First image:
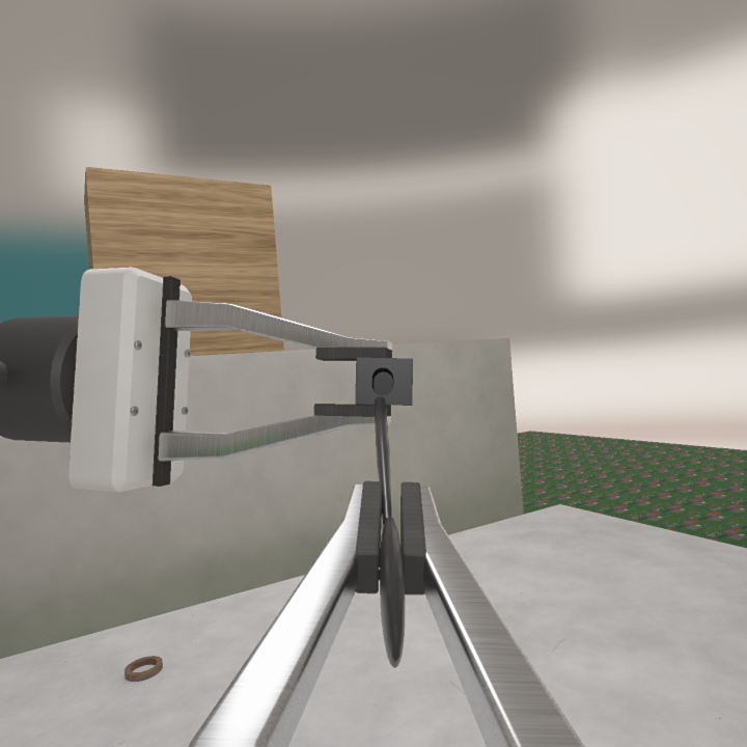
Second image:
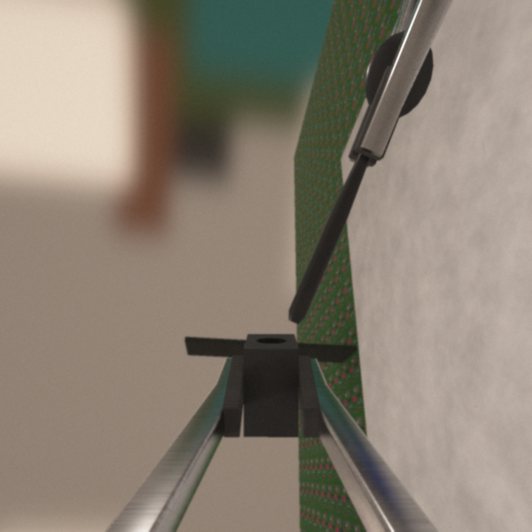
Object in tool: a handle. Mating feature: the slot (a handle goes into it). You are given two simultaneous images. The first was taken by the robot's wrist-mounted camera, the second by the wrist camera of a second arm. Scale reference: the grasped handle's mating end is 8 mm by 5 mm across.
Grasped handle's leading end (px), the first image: (379, 401)
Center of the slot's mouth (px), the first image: (382, 381)
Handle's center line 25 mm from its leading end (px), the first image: (381, 424)
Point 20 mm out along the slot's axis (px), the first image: (382, 379)
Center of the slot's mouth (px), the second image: (271, 340)
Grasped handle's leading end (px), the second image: (293, 322)
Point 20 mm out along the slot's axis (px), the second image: (271, 294)
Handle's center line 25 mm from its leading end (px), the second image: (316, 268)
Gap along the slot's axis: 8.4 mm
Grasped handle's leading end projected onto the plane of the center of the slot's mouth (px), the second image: (293, 341)
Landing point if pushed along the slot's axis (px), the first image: (379, 401)

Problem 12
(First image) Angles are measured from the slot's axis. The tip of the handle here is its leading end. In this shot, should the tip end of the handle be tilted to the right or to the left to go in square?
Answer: It should be tilted to the right.

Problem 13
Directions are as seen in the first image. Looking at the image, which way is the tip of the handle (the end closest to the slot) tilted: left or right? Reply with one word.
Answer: left

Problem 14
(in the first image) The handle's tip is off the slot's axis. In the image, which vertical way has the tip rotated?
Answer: Up

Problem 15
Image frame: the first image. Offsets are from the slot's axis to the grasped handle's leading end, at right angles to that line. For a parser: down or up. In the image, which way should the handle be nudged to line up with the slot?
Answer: up

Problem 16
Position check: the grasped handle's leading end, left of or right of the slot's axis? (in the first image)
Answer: Left

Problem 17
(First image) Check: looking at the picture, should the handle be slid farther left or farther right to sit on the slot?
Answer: Farther right

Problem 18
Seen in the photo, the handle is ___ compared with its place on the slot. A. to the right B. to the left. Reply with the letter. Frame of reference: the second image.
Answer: A

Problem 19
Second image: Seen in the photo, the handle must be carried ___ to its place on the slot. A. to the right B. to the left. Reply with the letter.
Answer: B
